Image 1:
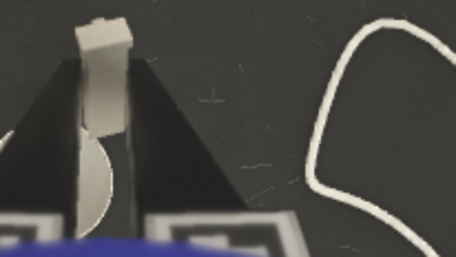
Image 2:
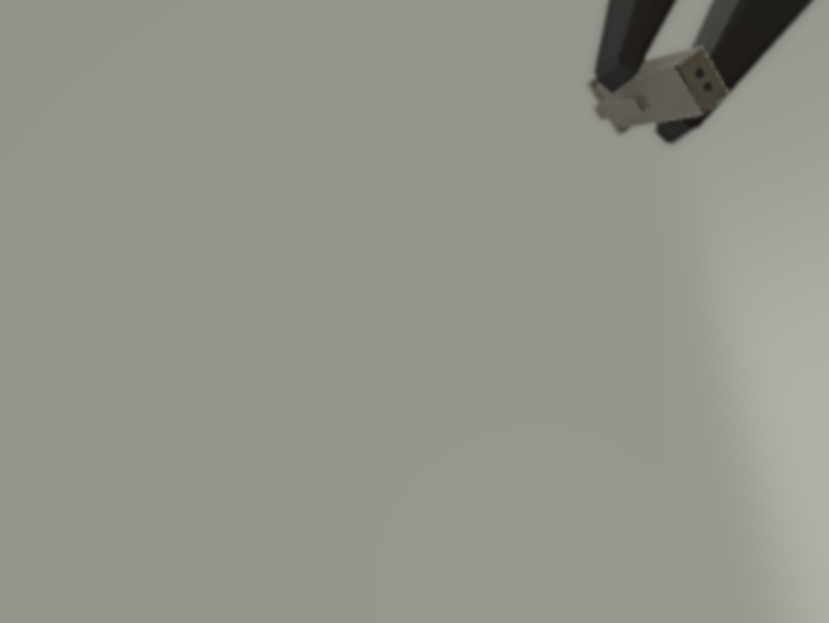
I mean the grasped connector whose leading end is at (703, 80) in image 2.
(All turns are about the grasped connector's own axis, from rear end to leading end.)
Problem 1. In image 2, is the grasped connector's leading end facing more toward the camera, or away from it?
toward

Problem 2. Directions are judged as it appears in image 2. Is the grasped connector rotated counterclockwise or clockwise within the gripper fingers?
clockwise

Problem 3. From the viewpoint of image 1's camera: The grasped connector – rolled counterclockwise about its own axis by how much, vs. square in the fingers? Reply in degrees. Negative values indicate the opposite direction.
16

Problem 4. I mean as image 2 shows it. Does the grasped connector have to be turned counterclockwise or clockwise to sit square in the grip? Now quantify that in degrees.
counterclockwise, 16 deg

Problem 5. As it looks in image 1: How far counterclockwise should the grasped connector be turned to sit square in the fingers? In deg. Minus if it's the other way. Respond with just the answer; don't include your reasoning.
-16
